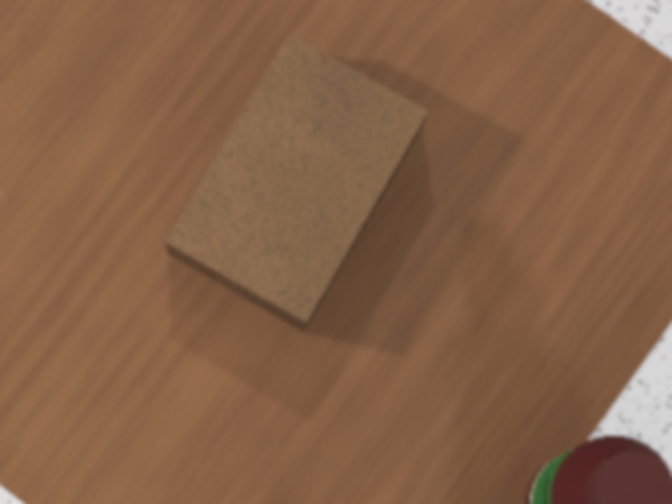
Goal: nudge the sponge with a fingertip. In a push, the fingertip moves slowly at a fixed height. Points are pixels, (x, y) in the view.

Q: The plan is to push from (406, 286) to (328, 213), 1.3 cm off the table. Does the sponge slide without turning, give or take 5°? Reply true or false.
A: true
